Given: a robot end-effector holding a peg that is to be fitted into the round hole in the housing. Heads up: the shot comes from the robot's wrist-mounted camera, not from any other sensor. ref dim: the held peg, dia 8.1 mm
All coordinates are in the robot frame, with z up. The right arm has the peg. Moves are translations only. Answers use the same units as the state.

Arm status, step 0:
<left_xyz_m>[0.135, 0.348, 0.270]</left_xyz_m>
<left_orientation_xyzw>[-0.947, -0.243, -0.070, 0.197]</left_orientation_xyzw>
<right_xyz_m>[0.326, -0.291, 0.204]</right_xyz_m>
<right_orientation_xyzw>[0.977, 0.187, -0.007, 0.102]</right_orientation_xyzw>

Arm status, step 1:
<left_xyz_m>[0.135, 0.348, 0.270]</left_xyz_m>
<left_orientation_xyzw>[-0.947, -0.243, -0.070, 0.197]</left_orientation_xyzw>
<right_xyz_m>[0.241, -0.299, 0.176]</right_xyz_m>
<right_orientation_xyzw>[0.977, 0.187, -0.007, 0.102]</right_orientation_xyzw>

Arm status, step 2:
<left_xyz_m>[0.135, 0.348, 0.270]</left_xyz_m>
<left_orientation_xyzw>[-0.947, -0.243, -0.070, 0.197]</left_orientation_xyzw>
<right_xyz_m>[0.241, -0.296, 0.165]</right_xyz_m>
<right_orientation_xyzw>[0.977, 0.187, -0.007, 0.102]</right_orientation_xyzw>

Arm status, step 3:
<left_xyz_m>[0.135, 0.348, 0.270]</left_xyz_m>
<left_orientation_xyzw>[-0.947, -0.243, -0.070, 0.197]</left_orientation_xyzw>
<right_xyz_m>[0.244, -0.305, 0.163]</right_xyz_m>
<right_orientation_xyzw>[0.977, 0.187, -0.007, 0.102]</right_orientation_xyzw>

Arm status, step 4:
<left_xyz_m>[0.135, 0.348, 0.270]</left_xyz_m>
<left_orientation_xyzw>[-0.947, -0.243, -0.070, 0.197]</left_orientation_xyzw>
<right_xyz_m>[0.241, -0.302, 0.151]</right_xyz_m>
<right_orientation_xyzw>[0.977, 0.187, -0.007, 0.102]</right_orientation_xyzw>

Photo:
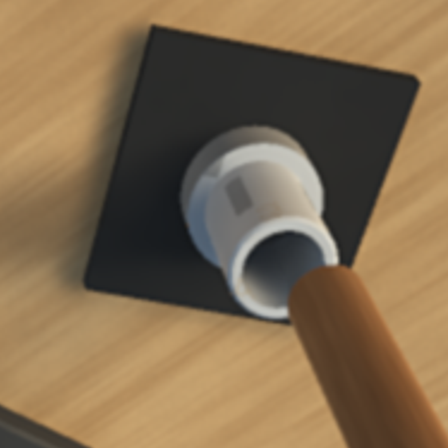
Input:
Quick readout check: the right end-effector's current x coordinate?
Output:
0.241
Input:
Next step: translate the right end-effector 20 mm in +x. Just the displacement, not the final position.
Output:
[0.020, 0.000, 0.000]
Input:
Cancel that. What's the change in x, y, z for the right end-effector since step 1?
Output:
[0.000, -0.003, -0.025]
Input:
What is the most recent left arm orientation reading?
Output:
[-0.947, -0.243, -0.070, 0.197]
